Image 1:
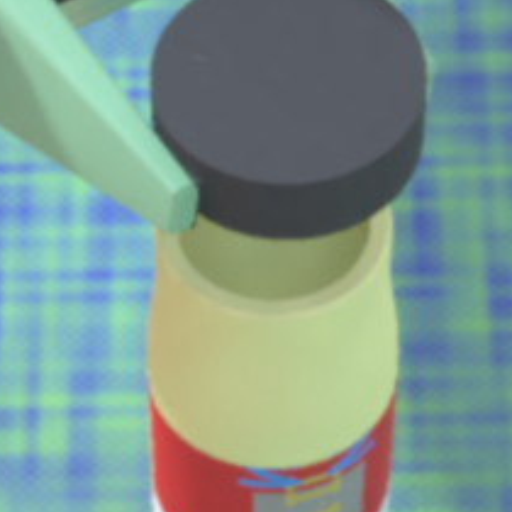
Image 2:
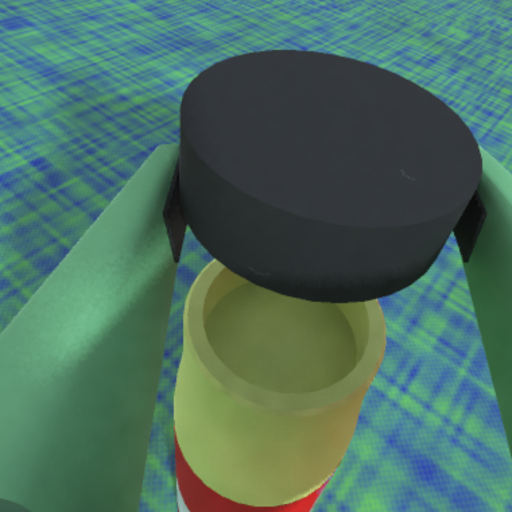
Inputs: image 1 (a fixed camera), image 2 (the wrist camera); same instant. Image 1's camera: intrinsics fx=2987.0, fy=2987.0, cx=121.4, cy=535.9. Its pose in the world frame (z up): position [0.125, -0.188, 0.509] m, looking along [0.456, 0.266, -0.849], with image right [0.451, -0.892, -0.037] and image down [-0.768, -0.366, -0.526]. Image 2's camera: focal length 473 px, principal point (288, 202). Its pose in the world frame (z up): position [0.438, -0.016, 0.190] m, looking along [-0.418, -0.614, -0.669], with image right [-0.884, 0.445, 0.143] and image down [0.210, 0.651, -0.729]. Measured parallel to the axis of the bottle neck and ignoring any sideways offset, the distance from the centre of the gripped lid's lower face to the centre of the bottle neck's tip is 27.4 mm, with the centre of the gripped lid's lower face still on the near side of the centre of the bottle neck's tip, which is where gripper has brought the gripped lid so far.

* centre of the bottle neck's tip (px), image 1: (272, 221)
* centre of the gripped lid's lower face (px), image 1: (288, 132)
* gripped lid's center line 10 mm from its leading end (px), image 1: (288, 92)
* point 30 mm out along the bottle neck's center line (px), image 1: (274, 104)
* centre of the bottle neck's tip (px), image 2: (287, 312)
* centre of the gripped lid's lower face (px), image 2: (313, 194)
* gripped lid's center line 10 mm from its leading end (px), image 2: (327, 144)
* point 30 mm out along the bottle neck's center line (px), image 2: (315, 199)
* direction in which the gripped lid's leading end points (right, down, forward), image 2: [-0.16, 0.73, 0.66]
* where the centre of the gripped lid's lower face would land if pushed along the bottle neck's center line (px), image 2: (289, 294)
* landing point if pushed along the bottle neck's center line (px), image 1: (286, 238)
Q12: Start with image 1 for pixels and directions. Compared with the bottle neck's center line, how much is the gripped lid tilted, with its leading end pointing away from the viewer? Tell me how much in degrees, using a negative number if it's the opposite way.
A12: +0.8
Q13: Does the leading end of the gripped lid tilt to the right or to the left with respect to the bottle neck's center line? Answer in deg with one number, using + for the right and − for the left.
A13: +0.7
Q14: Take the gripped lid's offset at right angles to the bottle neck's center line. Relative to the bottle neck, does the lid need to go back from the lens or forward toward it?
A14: Back from the lens, 3 mm.
